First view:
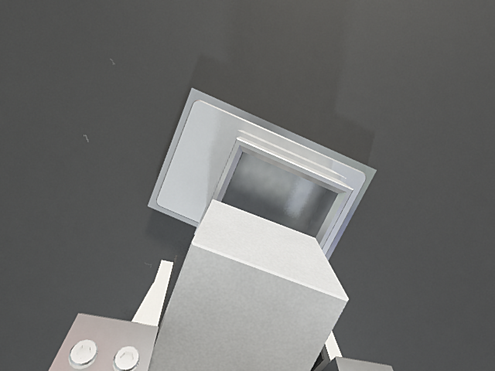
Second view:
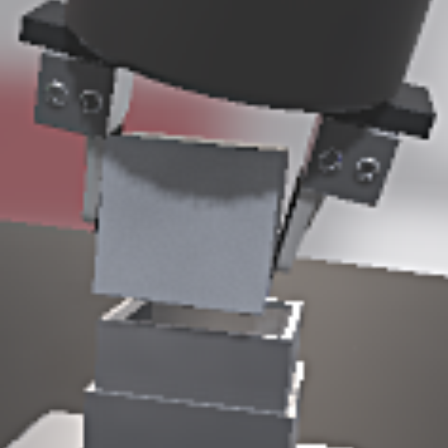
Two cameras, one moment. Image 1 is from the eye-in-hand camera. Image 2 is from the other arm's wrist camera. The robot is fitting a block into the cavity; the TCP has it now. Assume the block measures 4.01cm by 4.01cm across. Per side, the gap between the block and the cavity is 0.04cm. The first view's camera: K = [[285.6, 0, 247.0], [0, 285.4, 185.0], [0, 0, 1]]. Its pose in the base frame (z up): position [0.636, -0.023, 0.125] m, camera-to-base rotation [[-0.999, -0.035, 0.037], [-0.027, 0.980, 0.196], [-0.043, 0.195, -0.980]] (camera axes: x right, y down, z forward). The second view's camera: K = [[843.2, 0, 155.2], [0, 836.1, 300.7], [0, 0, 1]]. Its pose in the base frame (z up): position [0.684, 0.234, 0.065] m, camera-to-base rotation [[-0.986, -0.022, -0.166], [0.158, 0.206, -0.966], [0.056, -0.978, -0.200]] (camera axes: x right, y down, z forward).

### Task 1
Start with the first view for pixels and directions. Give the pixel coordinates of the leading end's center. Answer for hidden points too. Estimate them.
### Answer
(244, 265)

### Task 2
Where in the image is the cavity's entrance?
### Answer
(269, 220)

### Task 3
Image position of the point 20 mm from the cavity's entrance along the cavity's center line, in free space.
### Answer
(271, 239)

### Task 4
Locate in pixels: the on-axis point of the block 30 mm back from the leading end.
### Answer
(242, 318)

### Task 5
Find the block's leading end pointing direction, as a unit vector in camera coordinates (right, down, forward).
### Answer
[0.01, -0.22, 0.98]

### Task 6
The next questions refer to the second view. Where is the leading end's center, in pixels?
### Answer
(189, 289)

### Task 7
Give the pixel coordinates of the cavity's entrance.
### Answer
(208, 310)

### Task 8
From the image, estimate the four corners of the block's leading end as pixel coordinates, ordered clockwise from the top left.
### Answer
(95, 294), (131, 268), (271, 285), (261, 316)

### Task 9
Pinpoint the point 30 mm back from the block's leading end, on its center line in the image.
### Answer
(201, 171)

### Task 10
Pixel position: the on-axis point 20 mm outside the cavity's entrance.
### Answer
(213, 238)

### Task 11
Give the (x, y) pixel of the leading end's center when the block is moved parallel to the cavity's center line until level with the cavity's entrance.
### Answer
(187, 322)

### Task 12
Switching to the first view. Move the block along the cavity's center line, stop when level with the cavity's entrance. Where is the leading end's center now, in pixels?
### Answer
(245, 255)

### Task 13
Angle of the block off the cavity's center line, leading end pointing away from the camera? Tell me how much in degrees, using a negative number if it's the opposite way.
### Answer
-1.4

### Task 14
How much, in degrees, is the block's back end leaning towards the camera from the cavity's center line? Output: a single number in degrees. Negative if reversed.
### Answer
-1.4

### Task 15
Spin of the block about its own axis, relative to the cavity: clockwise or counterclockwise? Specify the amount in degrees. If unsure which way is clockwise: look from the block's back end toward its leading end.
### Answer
counterclockwise, 1.9°

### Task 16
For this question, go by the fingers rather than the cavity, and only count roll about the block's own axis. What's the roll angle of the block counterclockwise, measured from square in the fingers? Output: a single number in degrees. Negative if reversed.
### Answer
-3.7

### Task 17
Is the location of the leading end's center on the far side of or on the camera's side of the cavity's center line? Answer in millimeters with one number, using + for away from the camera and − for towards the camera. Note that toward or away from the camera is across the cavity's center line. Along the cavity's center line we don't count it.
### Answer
15.3

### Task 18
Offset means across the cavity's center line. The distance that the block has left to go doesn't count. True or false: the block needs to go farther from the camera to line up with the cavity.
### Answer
False

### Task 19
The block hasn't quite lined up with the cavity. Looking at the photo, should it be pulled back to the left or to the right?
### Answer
It should be pulled back to the right.

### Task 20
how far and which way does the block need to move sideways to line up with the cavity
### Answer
9.1 mm right

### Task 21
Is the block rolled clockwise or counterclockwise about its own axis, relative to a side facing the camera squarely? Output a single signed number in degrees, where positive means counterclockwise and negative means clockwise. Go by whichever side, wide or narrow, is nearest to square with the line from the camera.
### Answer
-19.0

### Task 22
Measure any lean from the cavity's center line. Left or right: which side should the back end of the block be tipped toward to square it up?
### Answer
Left

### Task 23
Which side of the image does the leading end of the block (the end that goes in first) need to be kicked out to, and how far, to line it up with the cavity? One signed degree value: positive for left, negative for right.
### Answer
-1.8°

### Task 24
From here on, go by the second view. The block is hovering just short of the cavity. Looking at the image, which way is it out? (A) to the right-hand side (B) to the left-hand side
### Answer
B

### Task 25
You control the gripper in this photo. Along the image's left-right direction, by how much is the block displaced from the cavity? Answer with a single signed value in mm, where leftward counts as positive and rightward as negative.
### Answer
+5.3 mm
